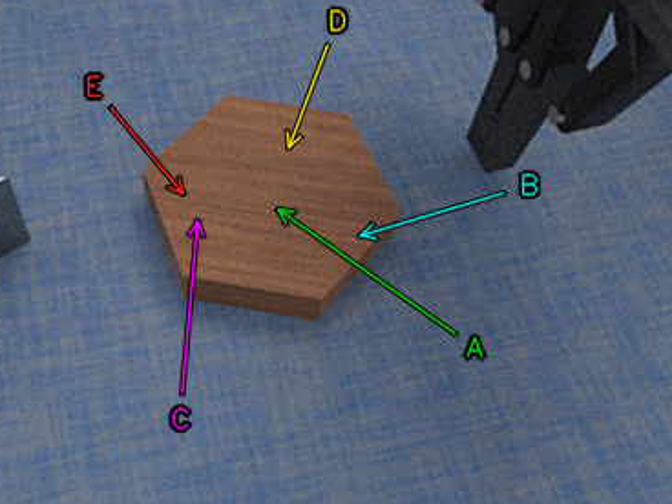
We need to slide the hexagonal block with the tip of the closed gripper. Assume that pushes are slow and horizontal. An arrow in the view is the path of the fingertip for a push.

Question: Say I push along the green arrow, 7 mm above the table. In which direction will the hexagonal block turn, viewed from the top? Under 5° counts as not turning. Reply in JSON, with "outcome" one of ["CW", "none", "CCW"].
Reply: {"outcome": "none"}
